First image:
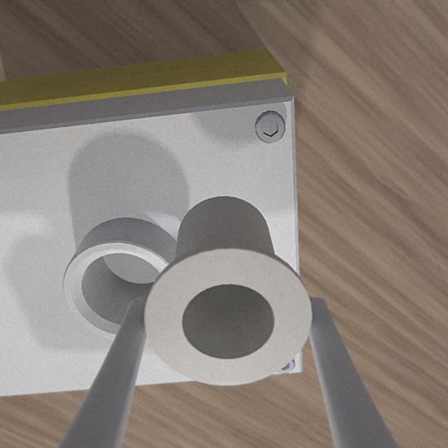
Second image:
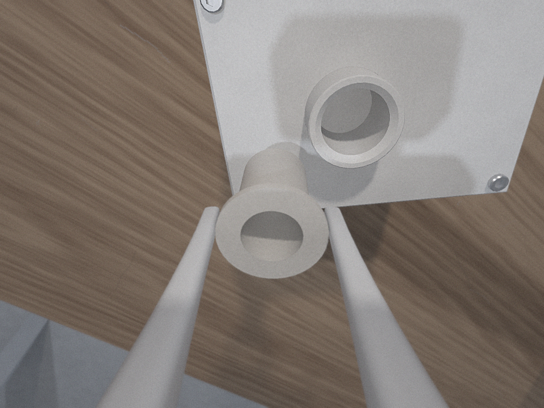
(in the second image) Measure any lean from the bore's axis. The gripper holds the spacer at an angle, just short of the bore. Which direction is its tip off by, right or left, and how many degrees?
Right, 2 degrees

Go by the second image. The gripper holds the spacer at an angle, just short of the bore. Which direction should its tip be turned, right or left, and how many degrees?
Left, 2 degrees

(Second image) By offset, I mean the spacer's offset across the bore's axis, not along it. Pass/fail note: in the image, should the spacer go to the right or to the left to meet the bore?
To the right

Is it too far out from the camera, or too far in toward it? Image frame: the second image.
Too far out from the camera, 7.3 mm.

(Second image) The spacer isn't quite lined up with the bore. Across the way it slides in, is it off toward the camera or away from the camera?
away
